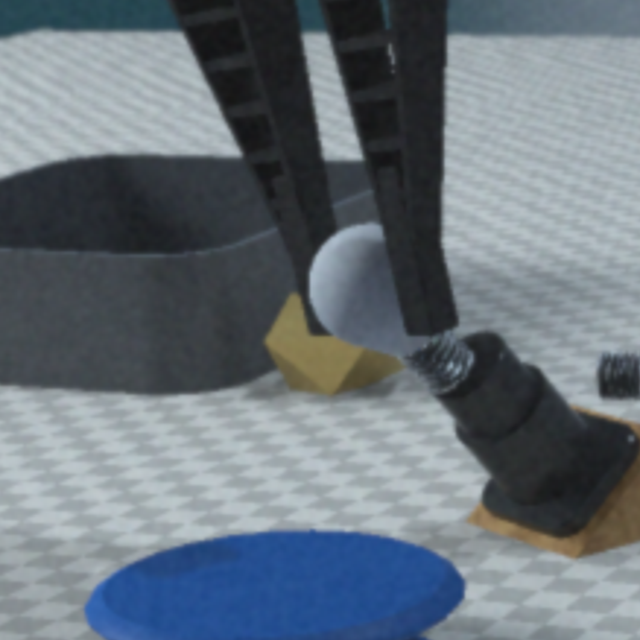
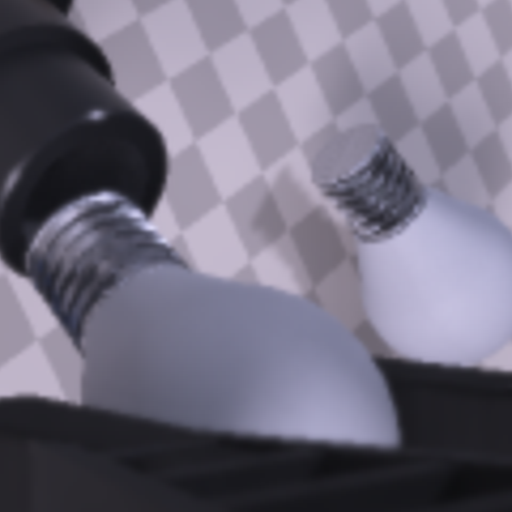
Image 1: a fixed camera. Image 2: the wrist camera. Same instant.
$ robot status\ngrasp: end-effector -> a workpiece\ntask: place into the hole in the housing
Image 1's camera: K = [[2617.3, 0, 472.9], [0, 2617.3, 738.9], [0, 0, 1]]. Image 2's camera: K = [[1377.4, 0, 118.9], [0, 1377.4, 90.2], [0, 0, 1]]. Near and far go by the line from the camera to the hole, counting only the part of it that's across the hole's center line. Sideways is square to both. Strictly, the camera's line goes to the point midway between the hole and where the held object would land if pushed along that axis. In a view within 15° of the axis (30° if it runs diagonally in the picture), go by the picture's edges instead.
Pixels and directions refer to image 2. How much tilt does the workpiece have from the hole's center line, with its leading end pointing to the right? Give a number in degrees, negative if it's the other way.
+4

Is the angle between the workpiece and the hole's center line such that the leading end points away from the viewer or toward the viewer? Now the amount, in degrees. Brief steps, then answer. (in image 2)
If it were straight, the workpiece would be seen about 50° from end-on
It's seen about 46° from end-on
Its rear end leans 50 - 46 = 4° toward the viewer, so its leading end points away from the viewer
Final answer: 4° away

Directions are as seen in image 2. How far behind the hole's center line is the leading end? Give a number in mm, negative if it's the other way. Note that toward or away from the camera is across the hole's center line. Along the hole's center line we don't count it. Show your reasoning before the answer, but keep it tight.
Image 2: leading end at (84, 244), hole at (86, 200)
Image 1: leading end at (451, 372), hole at (465, 364)
Let g be the gap along the axis, d the offset away from image 2's camera, and s the offset to the right in image 2
s ≈ -2.8 mm
In image 2 it looks 2.7 mm out along the axis: 0.75 g + 0.66 d + 0.01 s = 2.7
In image 1 it looks 0.6 mm out along the axis: 0.84 g - 0.53 d - 0.13 s = 0.6
Solving: g = 1.7 mm, d = 2.2 mm
Final answer: +2.2
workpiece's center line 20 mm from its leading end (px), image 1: (390, 307)
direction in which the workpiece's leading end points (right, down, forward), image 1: [0.60, 0.57, 0.56]
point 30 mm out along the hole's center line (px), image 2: (293, 417)
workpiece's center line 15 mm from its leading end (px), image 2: (164, 348)
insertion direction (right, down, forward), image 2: [-0.53, -0.49, 0.69]
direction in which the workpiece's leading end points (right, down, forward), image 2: [-0.46, -0.48, 0.75]
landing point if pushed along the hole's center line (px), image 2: (74, 234)
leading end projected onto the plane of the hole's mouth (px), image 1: (456, 378)

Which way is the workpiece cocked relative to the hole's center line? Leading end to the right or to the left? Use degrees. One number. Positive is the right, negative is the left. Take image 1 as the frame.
+2
